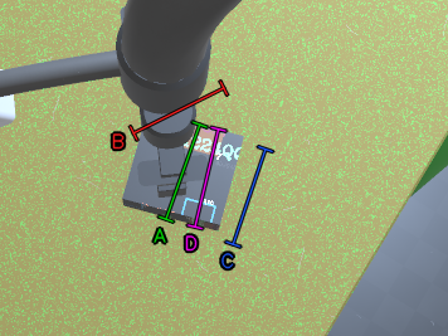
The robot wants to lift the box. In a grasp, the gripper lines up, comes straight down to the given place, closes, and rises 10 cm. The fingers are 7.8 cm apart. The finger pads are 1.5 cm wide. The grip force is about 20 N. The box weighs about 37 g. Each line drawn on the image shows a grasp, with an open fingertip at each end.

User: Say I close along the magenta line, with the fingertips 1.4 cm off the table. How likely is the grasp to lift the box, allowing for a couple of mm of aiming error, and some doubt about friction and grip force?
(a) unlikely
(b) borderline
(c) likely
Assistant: c
